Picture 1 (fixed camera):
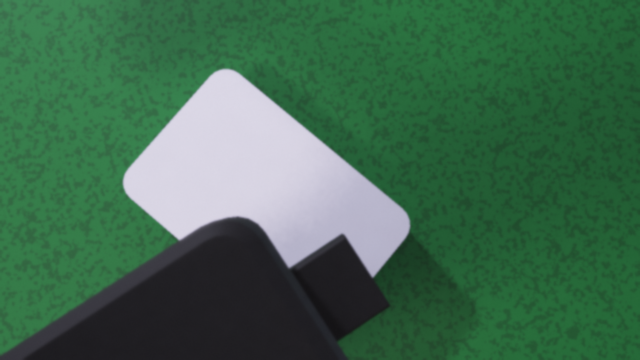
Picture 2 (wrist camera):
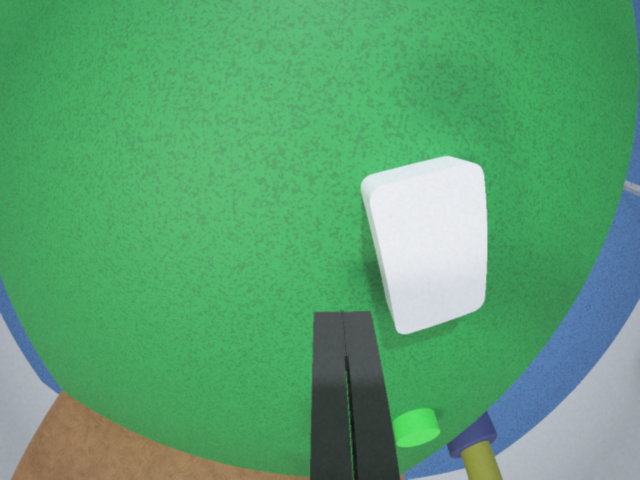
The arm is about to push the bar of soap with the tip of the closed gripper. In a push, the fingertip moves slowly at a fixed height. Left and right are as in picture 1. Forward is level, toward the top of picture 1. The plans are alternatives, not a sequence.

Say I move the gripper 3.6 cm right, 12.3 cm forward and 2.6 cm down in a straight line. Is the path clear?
No.

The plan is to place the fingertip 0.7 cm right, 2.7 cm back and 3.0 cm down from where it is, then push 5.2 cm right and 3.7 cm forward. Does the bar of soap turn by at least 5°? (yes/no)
yes

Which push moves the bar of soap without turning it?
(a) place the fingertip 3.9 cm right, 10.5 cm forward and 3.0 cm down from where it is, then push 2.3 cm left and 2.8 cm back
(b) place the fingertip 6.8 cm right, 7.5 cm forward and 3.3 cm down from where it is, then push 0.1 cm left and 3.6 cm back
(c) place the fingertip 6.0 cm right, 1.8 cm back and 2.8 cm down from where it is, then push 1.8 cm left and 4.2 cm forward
(c)

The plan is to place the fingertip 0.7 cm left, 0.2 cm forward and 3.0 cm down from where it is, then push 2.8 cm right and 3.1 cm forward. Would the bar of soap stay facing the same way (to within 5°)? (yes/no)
yes

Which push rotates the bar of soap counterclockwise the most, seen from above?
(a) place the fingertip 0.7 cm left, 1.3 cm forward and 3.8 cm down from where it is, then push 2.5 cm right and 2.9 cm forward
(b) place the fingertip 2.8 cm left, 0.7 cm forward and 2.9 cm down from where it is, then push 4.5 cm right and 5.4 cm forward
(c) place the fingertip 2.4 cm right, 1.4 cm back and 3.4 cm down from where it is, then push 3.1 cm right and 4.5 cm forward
(c)

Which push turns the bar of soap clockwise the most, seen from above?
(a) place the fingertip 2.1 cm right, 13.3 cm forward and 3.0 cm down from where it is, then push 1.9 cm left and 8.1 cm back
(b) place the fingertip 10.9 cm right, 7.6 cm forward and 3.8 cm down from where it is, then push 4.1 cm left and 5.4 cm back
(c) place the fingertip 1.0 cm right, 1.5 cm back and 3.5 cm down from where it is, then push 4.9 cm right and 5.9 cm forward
(b)
